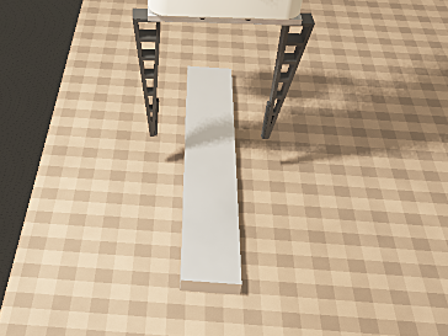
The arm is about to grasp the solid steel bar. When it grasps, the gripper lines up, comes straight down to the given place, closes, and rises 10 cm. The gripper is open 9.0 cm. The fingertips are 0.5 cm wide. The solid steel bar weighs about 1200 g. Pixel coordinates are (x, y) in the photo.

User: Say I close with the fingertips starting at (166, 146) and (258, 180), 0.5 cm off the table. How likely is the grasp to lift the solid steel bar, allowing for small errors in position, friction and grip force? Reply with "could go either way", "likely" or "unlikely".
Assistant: could go either way
